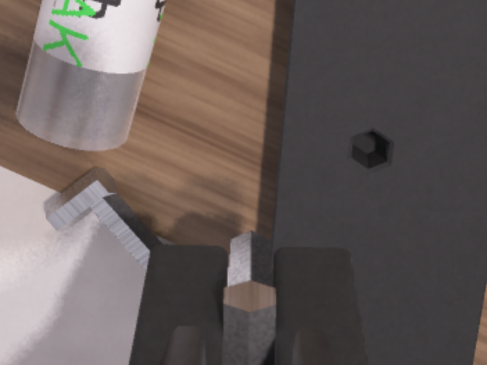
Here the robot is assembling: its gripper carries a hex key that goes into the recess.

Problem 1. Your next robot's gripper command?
Tilt the hex key's rear end 5.1° to the left, pivoting on its tip. Twist it 3.5° clockwise, as seen from its rear end. Move the hex key 18.0 mm to the right and 3.3 mm toward the viewer. Then slide it straight in.
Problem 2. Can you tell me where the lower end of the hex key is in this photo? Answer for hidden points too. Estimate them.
(250, 249)
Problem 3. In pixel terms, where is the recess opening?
(370, 151)
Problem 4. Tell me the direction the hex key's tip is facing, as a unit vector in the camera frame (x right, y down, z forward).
[0.02, -0.30, 0.95]
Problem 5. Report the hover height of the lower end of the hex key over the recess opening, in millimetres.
33.4
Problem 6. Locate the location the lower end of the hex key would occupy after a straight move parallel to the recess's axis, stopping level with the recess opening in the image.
(268, 160)
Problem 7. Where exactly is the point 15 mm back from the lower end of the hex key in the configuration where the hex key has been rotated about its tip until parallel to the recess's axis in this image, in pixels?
(239, 304)
